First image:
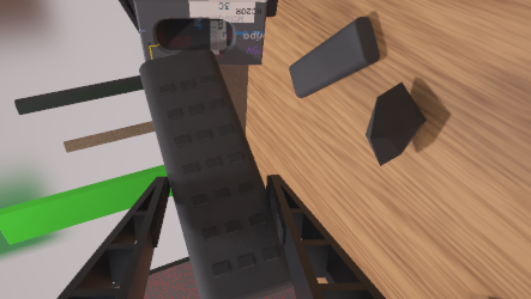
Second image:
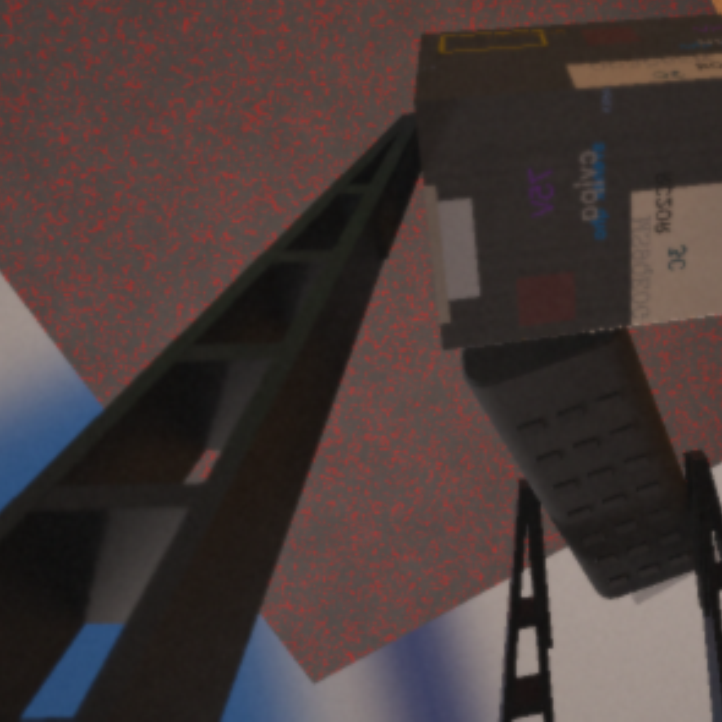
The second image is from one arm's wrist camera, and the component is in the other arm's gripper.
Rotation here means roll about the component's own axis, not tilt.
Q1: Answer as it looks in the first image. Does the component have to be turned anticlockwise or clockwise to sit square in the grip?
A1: anticlockwise

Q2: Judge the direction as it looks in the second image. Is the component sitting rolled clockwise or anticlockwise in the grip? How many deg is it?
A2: anticlockwise, 2 deg
